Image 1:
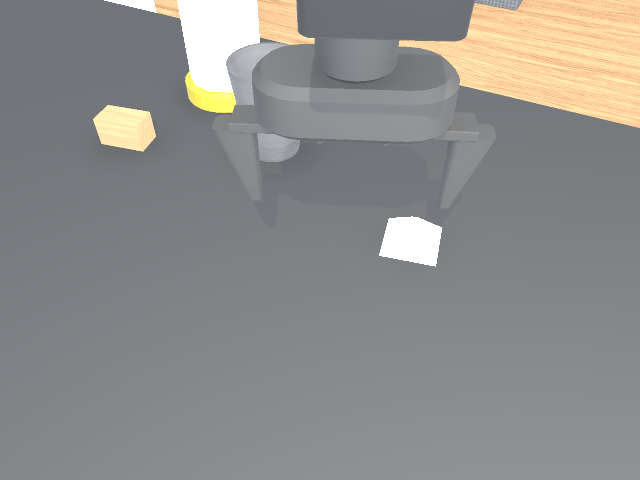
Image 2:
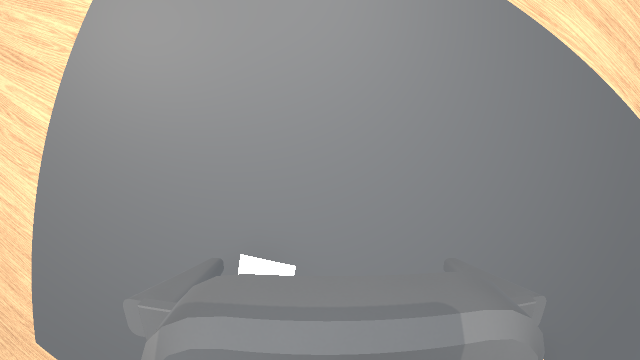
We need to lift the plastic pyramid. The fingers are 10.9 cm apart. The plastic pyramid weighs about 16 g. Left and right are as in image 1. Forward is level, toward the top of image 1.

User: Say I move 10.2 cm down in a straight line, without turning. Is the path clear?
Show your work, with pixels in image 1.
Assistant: Path of the gripper's tip: (349, 201) to (344, 302)
Height above the table: 8.9 cm to -1.3 cm
After 9.0 cm, a finger hits the table at (272, 286).
Answer: No.
